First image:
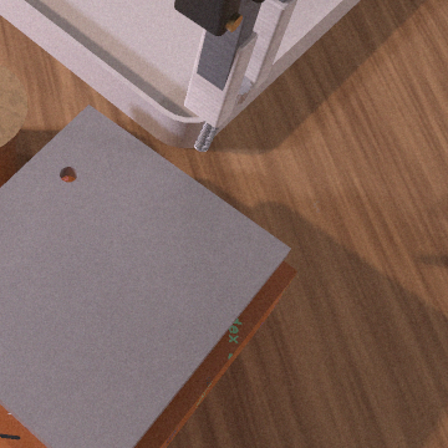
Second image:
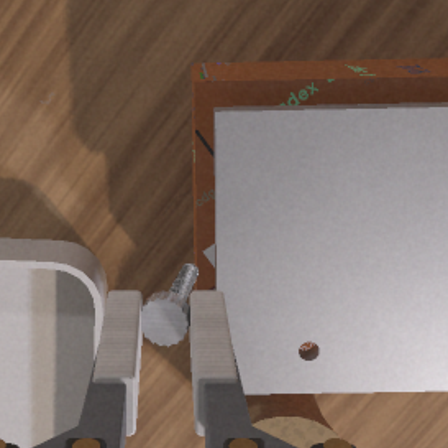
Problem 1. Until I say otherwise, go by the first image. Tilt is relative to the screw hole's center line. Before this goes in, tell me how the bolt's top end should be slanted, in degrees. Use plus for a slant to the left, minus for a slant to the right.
+7.9°

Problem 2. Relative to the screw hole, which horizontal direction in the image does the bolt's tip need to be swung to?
Right

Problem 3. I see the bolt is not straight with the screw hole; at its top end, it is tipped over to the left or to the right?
It is tipped to the right.

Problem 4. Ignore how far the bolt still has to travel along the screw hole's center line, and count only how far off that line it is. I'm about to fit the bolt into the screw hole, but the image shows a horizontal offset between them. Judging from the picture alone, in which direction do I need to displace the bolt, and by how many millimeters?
Left, 42.2 mm.

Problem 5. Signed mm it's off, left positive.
-42.2 mm

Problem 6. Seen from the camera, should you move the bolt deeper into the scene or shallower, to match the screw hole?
Shallower

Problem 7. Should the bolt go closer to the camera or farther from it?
Closer

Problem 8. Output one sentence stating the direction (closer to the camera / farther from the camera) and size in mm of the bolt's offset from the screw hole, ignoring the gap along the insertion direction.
The bolt is 15.2 mm farther from the camera.

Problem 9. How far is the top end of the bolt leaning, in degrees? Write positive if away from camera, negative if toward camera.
+10.3°

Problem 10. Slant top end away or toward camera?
toward

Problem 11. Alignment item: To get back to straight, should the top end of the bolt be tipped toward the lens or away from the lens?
The top end should be tipped 10.3° toward the lens.
